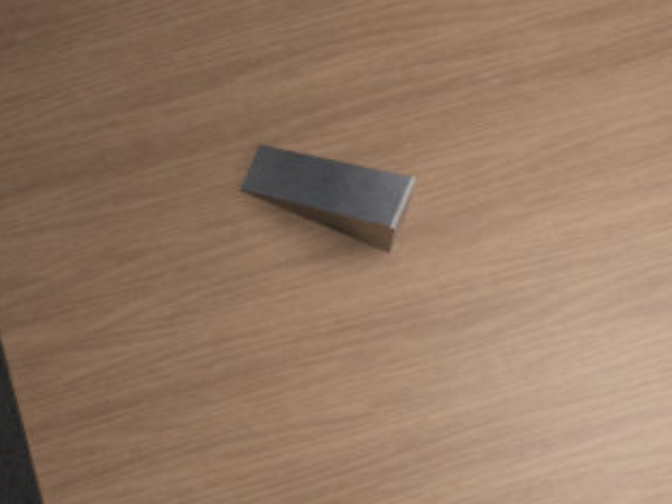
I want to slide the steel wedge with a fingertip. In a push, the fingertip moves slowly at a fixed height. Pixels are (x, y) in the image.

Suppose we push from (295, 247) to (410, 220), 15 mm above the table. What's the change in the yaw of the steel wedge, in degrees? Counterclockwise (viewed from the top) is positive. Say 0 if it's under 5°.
21
